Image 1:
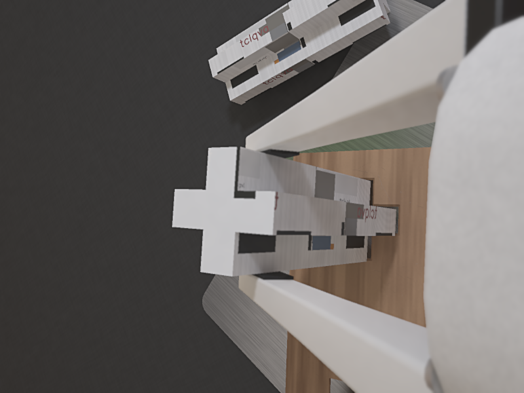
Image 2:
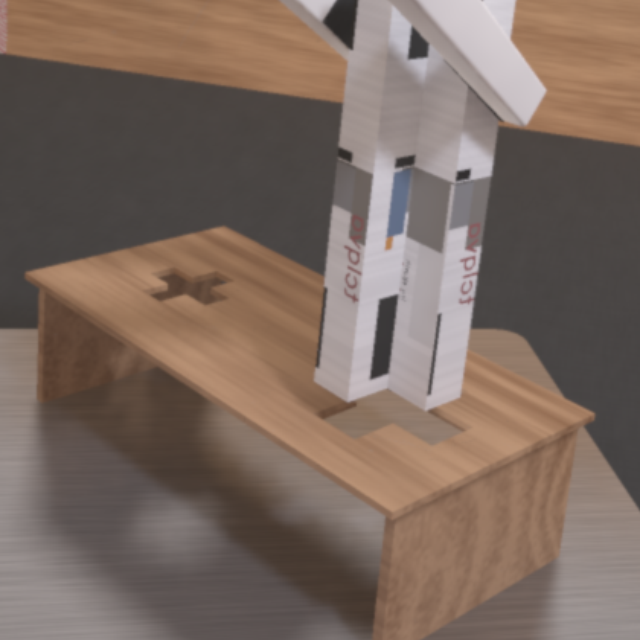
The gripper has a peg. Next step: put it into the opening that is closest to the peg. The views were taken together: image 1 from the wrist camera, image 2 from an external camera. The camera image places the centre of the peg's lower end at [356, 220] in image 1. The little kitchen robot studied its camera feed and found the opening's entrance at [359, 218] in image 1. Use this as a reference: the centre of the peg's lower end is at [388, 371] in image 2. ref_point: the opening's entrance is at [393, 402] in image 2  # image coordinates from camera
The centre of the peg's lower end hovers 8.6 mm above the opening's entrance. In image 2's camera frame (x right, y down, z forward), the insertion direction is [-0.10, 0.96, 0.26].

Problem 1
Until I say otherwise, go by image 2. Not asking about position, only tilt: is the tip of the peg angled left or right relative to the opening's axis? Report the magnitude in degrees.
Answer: Left, 1°
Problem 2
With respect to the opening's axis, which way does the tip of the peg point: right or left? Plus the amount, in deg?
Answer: Left, 1°
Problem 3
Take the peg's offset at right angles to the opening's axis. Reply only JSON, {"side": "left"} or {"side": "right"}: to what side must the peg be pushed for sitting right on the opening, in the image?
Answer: {"side": "right"}
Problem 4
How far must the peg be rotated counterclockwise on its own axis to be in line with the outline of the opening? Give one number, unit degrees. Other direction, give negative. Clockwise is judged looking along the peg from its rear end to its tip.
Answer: 1
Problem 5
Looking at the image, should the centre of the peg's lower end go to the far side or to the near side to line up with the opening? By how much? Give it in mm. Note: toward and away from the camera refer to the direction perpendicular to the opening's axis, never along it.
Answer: Far side, 0.9 mm
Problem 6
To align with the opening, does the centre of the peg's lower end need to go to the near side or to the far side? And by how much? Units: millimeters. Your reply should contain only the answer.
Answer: Far side, 0.9 mm
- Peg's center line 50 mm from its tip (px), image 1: [306, 216]
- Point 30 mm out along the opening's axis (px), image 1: [333, 217]
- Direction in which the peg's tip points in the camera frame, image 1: [0.55, 0.07, 0.83]
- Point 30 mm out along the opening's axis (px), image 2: [405, 290]
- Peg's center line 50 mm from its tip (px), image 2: [411, 179]
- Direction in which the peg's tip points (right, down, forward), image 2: [-0.11, 0.96, 0.26]
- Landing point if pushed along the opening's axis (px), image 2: [384, 403]
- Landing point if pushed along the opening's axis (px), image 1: [363, 220]
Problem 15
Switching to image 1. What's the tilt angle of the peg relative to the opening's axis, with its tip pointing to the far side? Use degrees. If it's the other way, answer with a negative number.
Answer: -1
